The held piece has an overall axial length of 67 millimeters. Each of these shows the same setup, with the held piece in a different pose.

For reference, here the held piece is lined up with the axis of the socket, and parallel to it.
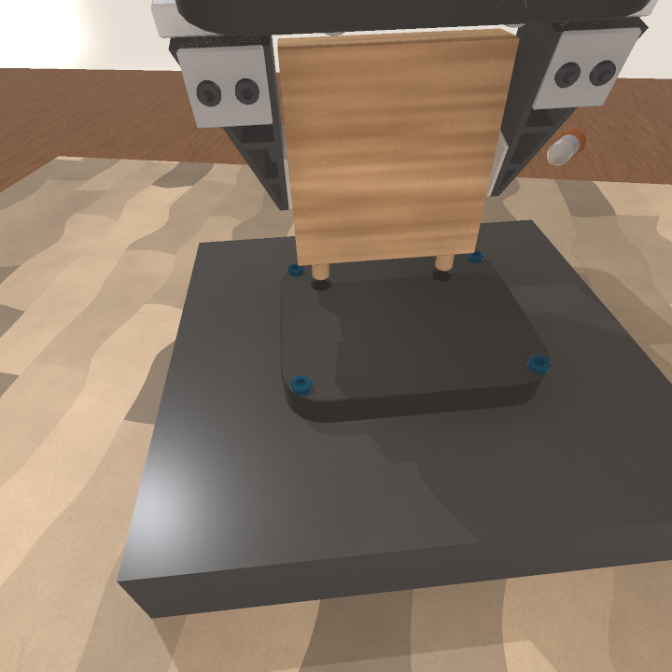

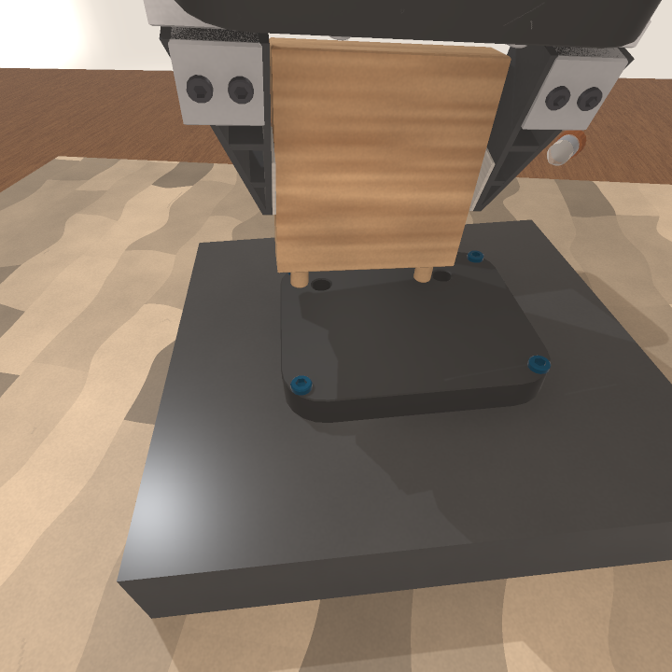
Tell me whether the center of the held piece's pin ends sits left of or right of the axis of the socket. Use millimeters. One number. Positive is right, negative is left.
-6.8
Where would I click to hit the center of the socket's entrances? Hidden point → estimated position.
(382, 279)
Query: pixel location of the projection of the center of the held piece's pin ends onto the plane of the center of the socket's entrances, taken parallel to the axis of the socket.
(361, 286)

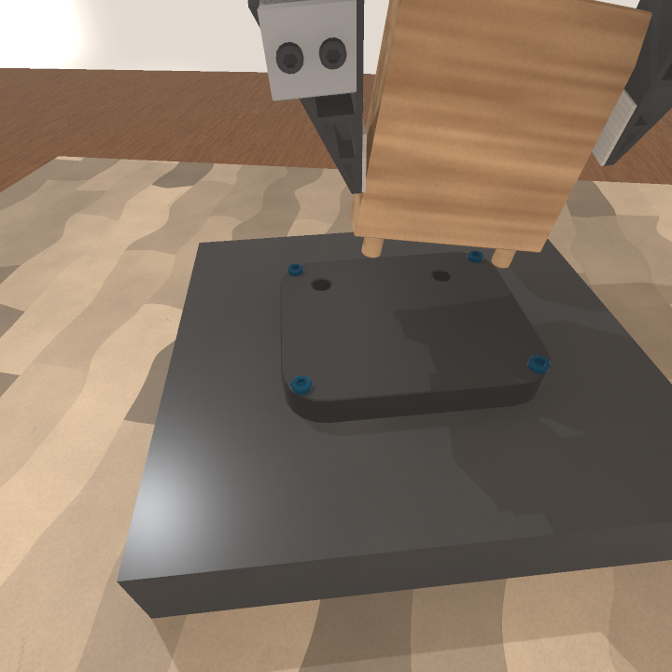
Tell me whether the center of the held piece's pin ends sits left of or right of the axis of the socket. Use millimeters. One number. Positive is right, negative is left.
16.7
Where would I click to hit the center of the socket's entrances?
(382, 279)
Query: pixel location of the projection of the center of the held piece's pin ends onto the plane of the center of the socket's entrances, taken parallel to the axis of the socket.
(431, 295)

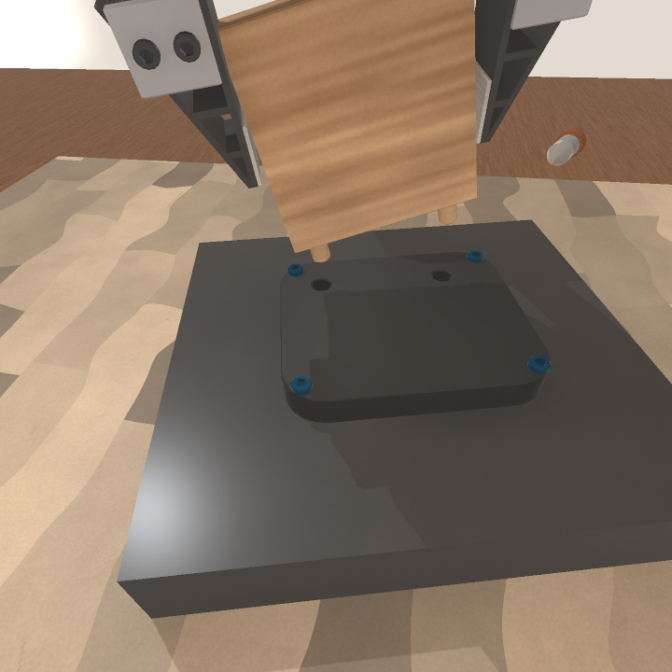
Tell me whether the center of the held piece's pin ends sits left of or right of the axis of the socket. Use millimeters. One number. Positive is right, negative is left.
0.1
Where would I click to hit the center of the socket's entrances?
(382, 279)
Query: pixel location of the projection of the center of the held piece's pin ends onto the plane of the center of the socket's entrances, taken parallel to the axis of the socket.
(382, 279)

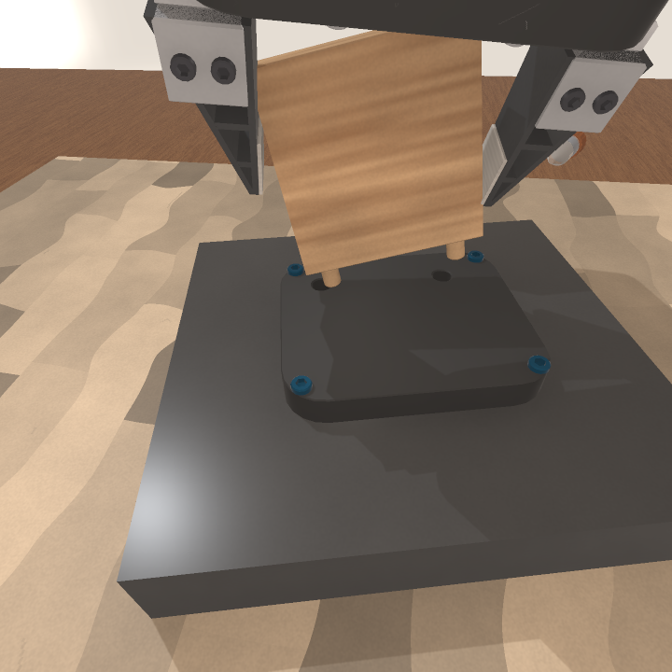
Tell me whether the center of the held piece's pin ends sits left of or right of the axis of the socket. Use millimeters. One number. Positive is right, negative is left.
3.7
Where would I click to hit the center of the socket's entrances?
(382, 279)
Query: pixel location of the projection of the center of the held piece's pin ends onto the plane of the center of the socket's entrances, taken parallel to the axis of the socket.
(393, 280)

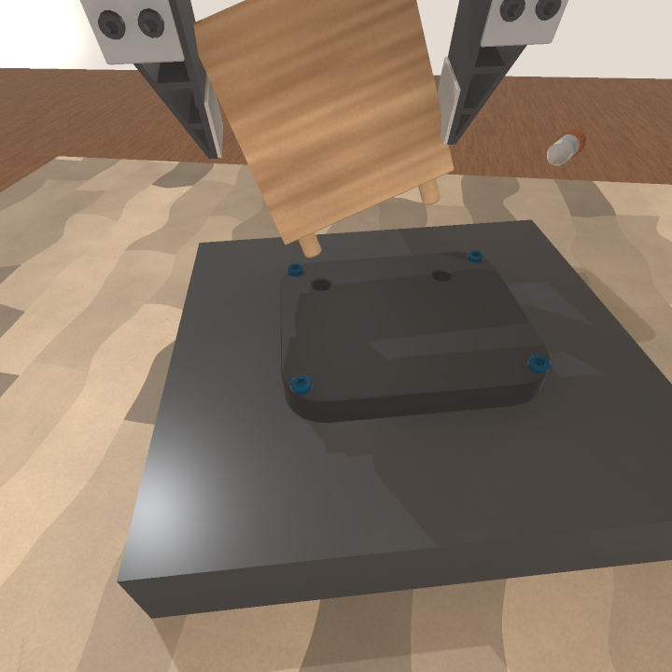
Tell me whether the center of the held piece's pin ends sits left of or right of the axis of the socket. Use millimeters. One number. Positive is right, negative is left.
-3.8
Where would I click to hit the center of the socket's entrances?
(382, 279)
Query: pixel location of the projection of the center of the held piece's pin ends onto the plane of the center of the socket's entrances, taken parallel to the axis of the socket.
(371, 272)

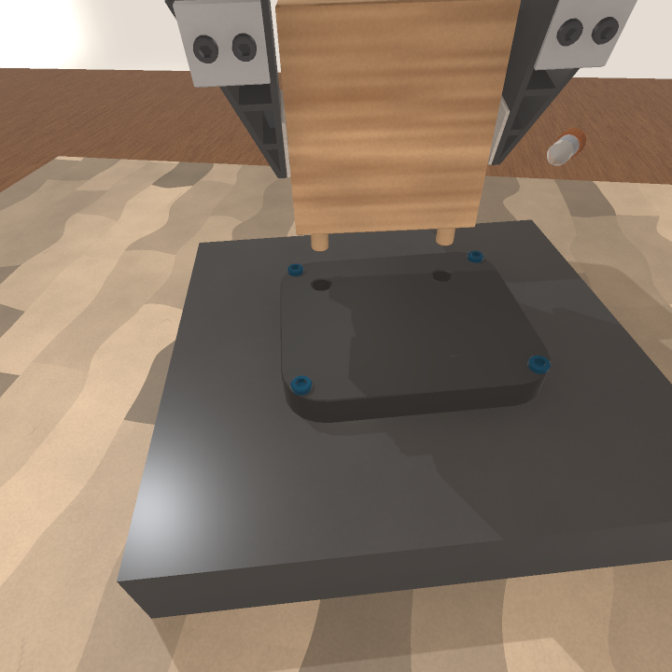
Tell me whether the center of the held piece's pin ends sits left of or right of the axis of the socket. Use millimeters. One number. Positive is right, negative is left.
-0.6
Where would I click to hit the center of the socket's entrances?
(382, 279)
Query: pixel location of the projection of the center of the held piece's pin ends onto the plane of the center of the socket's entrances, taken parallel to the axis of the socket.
(381, 271)

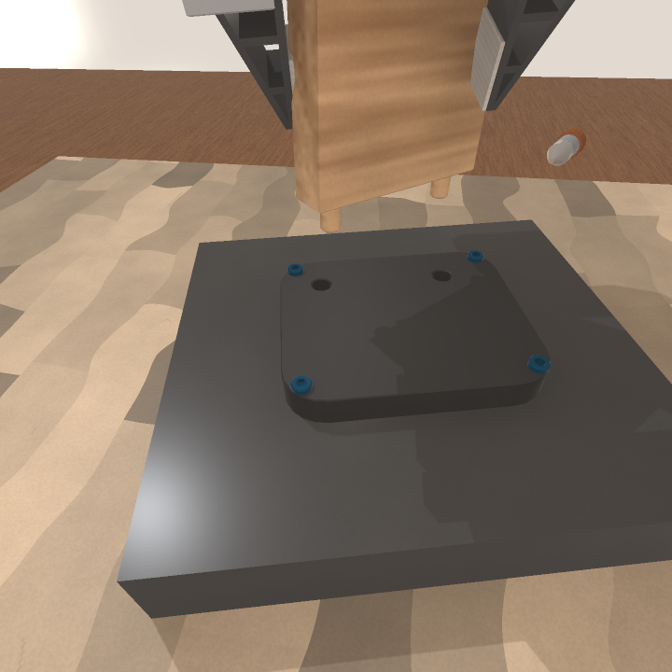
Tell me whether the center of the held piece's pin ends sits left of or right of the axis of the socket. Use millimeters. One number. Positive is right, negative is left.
0.7
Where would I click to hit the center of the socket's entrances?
(382, 279)
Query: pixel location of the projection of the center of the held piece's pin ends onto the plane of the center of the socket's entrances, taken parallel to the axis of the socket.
(383, 284)
